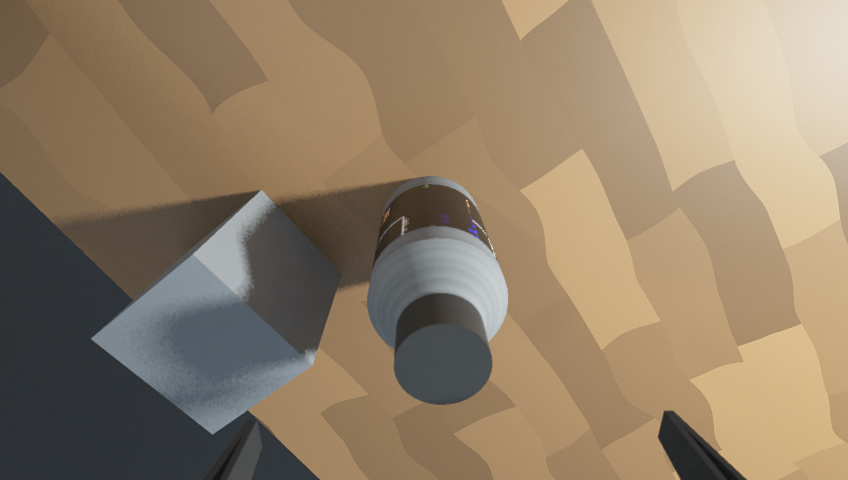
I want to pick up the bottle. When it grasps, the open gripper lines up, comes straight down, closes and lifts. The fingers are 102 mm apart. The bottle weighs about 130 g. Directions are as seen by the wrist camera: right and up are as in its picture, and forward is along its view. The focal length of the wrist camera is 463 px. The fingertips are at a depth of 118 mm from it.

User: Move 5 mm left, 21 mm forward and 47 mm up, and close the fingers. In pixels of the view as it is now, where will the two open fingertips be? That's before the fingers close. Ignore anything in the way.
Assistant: (269, 246) and (609, 239)

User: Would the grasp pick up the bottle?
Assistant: No
